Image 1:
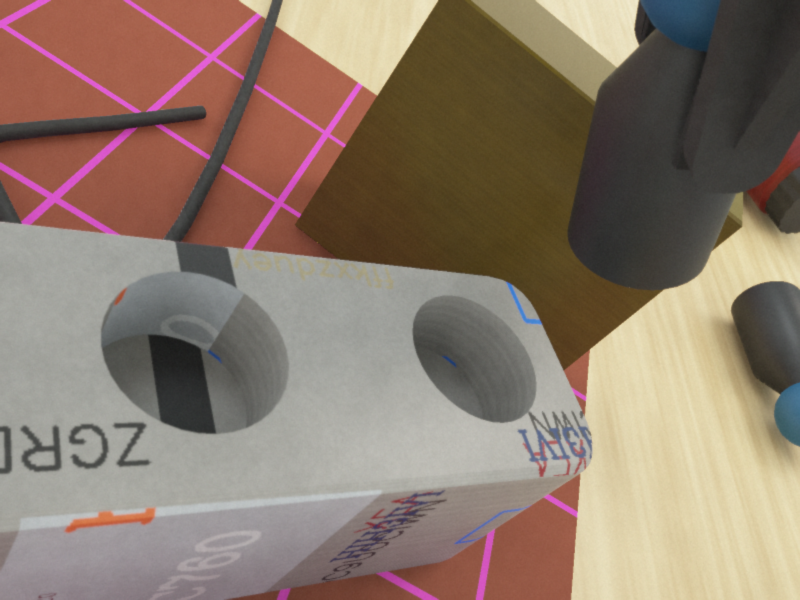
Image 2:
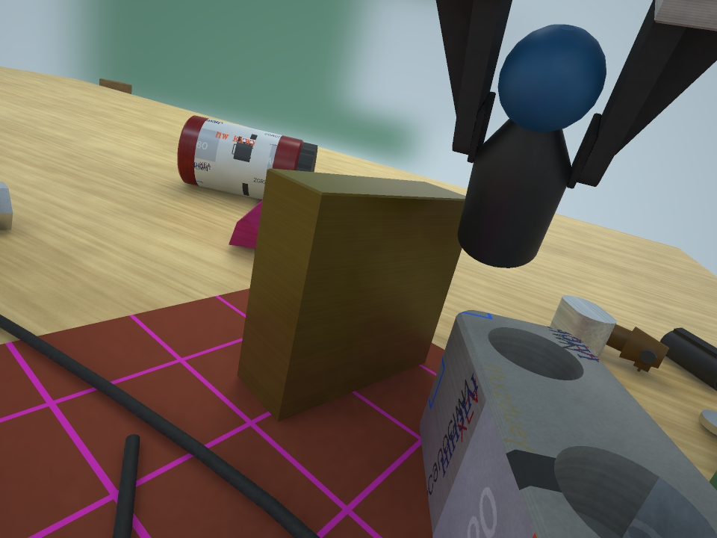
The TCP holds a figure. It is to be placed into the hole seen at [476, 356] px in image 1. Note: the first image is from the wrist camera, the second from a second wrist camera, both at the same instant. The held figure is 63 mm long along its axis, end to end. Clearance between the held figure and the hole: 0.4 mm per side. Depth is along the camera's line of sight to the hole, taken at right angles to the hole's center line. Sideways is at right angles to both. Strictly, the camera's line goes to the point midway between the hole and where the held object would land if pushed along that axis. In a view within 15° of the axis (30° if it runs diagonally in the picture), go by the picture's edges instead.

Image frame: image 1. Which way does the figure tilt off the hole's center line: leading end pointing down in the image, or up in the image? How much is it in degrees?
down, 23°
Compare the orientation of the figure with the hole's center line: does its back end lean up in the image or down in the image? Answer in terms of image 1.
up
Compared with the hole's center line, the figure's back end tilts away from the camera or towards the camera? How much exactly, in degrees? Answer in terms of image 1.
towards, 20°
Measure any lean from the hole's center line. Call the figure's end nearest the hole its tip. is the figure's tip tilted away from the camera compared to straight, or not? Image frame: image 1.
yes
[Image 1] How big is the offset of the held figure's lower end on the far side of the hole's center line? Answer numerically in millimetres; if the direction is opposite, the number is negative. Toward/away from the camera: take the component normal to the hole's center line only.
29.2
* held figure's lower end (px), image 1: (636, 241)
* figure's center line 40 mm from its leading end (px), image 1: (700, 40)
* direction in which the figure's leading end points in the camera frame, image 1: [0.00, 0.67, 0.74]
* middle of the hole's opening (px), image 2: (534, 351)
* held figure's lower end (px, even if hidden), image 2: (497, 239)
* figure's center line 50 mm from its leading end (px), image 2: (547, 86)
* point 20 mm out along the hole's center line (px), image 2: (561, 287)
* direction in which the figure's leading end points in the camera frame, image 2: [0.01, 0.67, 0.74]
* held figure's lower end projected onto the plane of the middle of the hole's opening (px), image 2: (475, 302)
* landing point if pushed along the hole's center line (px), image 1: (558, 311)
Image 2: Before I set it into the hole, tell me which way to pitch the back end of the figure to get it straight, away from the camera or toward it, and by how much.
Away from the camera by 30°
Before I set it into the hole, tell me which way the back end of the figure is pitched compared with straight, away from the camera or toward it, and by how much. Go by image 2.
Toward the camera by 30°
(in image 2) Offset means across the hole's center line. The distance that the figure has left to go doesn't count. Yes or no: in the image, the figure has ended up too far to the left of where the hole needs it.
Yes
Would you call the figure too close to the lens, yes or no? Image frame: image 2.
No
